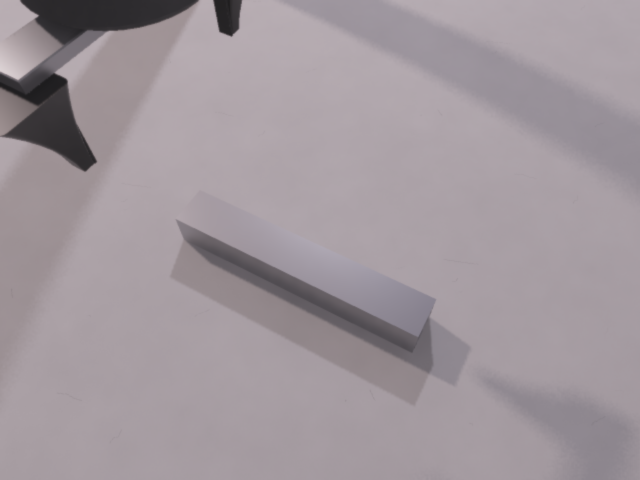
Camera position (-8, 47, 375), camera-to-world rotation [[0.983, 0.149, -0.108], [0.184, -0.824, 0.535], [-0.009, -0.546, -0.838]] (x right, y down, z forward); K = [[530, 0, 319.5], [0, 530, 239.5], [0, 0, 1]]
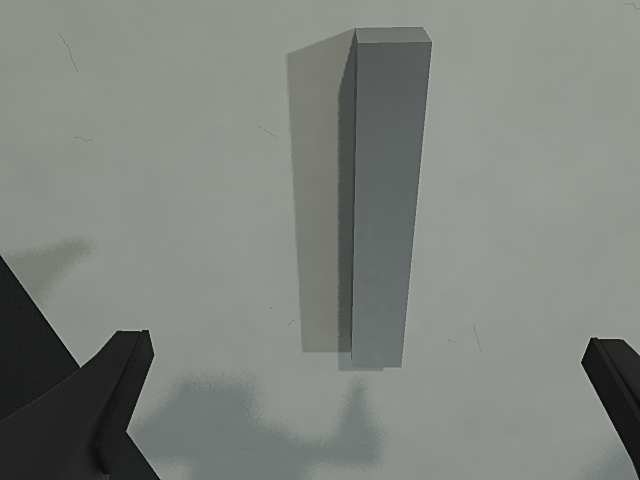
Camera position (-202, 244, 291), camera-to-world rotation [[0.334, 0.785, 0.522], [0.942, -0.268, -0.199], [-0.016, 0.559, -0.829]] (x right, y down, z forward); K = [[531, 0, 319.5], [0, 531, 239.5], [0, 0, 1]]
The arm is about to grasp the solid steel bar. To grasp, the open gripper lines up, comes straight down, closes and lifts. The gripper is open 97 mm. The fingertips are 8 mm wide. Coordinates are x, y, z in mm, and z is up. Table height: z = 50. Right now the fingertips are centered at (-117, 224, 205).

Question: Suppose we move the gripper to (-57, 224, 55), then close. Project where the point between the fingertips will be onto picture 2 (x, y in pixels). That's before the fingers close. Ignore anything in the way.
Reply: (383, 214)

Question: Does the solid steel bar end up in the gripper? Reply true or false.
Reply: true

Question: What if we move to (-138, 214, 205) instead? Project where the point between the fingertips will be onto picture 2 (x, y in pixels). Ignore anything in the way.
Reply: (290, 289)

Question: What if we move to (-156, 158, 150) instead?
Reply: (105, 175)

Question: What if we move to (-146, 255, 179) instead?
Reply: (453, 144)

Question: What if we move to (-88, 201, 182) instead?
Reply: (316, 372)
